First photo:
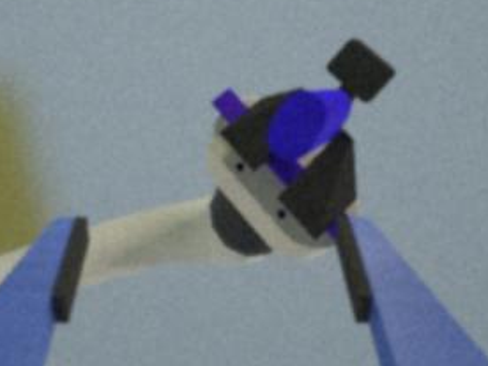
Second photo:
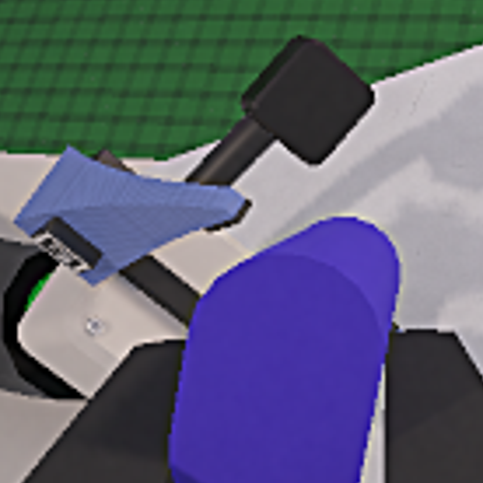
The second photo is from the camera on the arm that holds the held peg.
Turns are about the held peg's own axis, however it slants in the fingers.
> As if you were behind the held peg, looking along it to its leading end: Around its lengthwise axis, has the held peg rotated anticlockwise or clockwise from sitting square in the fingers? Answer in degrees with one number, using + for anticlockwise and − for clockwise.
-14
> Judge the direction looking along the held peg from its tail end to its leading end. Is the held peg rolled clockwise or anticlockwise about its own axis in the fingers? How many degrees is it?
clockwise, 14°
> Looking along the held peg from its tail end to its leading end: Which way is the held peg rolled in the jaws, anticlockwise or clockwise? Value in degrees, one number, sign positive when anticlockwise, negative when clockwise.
-14
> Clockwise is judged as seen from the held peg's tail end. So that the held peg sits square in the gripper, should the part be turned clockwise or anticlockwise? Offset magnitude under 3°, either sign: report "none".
anticlockwise
